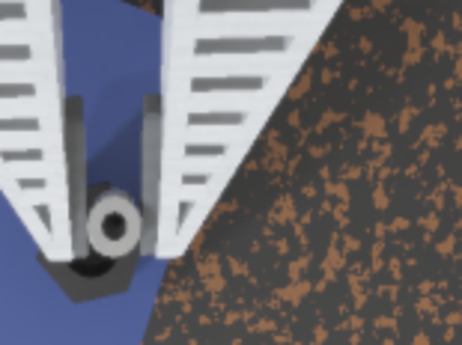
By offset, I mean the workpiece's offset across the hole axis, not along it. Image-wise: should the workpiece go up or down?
Down
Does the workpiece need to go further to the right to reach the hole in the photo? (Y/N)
N
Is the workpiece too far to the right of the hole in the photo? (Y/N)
Y
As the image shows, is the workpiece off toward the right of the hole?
Yes
